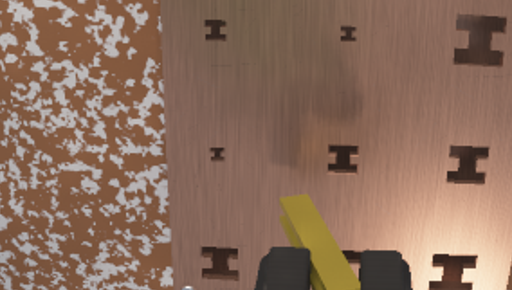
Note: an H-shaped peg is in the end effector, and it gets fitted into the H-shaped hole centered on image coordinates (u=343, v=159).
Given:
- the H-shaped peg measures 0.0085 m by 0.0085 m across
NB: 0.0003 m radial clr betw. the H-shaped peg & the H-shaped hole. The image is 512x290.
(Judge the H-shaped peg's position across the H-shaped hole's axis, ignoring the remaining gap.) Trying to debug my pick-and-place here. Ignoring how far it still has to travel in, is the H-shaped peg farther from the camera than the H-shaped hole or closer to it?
Farther

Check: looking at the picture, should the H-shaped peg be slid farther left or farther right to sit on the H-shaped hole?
Farther right

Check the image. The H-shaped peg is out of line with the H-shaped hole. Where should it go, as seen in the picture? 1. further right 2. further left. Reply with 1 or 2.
1

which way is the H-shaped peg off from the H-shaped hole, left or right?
left

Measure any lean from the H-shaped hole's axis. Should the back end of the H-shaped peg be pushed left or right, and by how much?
Left, 19°

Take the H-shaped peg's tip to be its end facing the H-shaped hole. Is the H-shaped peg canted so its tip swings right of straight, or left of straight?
Left

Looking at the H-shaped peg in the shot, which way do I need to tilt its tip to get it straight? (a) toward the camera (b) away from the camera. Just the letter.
b

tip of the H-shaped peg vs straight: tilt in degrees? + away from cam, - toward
-5°

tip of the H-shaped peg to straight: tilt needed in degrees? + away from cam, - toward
+5°
